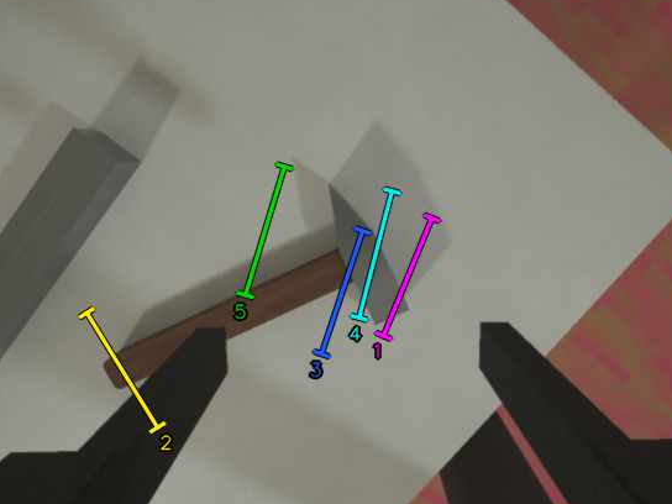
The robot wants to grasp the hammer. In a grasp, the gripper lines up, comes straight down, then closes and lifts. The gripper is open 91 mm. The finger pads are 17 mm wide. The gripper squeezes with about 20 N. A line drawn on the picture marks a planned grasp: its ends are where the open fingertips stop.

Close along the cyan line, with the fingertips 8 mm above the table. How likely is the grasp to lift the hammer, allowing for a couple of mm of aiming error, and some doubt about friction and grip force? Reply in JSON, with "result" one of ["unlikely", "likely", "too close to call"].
{"result": "likely"}
